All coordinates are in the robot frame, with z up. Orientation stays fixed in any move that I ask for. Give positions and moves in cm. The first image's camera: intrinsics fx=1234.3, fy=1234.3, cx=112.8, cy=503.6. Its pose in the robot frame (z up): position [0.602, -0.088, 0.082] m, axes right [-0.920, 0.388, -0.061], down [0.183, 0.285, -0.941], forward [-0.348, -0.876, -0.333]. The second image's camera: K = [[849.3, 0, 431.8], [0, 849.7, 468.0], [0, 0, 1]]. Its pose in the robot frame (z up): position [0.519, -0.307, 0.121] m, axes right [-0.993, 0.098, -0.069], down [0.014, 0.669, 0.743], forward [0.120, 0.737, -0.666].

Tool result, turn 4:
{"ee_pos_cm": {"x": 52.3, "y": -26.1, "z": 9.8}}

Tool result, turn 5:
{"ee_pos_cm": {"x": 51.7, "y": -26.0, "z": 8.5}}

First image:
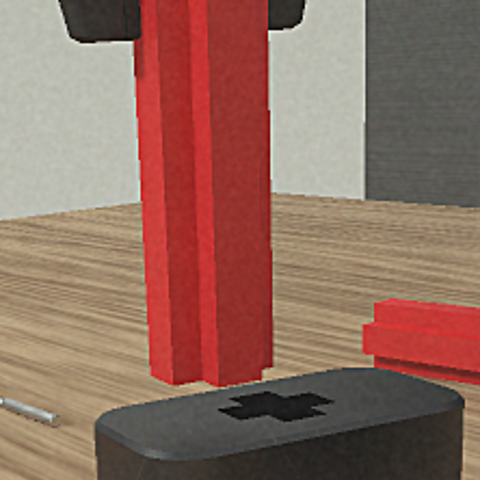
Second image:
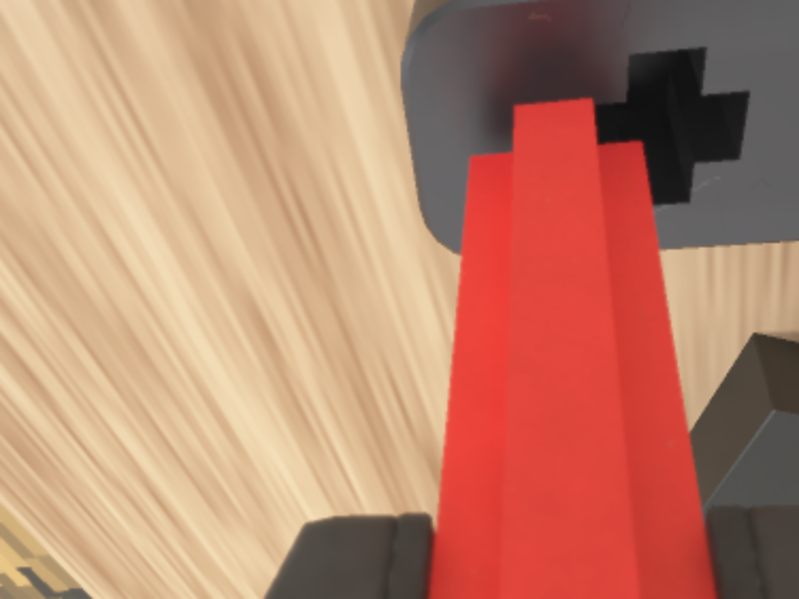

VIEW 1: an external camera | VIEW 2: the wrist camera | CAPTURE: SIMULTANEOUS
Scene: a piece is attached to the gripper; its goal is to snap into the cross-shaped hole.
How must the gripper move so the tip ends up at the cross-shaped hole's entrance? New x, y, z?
{"x": 50.5, "y": -26.1, "z": 7.7}
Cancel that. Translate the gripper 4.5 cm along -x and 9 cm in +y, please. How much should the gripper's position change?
{"x": -4.5, "y": 9.0, "z": 0.0}
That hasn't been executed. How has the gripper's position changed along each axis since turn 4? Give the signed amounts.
{"x": -0.6, "y": 0.1, "z": -1.3}
